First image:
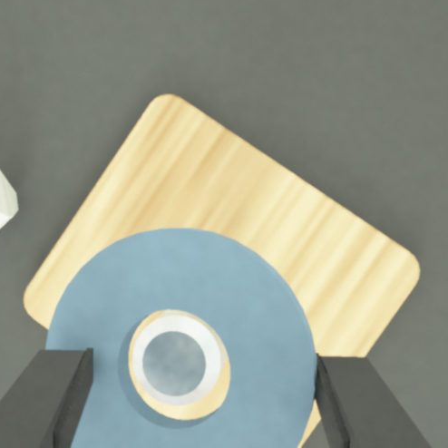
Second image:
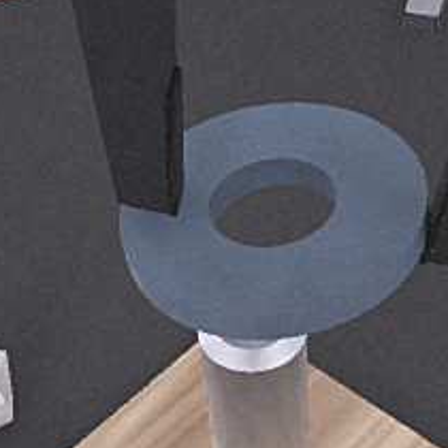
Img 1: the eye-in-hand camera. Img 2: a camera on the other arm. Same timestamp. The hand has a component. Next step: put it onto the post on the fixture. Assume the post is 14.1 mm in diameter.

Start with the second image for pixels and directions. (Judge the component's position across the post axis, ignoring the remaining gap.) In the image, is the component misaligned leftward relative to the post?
No

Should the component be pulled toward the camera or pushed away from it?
pulled

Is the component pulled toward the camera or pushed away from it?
pushed

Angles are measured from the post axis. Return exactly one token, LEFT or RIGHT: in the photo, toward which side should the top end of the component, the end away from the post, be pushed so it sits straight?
RIGHT

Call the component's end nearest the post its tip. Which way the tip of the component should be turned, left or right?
It should be turned to the left.
